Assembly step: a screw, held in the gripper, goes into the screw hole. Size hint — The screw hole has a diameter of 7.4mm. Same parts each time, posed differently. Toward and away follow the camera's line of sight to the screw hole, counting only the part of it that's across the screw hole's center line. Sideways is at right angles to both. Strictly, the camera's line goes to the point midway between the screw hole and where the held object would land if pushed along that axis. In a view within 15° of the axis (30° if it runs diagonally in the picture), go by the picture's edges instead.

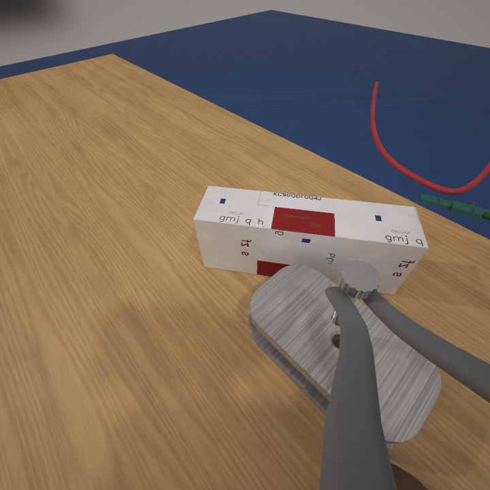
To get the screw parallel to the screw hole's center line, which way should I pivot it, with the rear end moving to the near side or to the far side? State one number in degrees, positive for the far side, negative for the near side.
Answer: 0
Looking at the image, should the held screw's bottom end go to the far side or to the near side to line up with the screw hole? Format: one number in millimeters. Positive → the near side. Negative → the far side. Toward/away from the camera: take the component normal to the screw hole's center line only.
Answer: 1

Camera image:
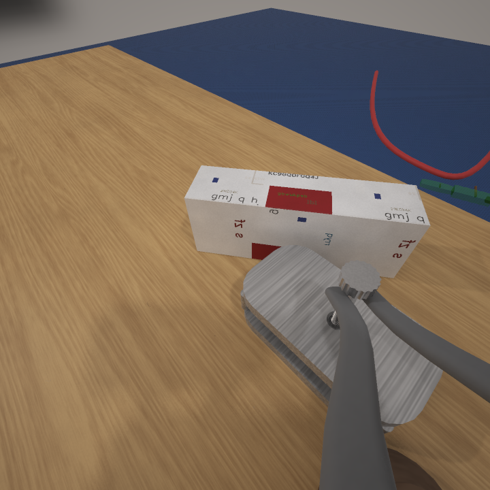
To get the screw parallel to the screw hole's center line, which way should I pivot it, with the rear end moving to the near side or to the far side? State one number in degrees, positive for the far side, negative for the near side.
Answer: 0
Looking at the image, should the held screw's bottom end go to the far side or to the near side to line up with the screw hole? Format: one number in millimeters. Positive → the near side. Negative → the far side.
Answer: 0

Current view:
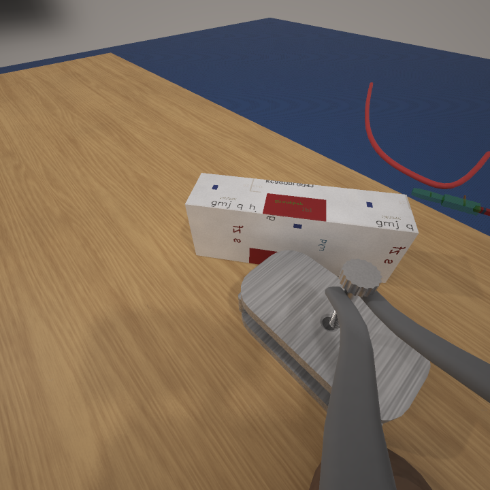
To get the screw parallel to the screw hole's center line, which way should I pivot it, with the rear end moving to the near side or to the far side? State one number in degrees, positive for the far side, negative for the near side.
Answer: -4
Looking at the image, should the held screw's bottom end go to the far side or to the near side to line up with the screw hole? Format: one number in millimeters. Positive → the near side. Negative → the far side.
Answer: -3
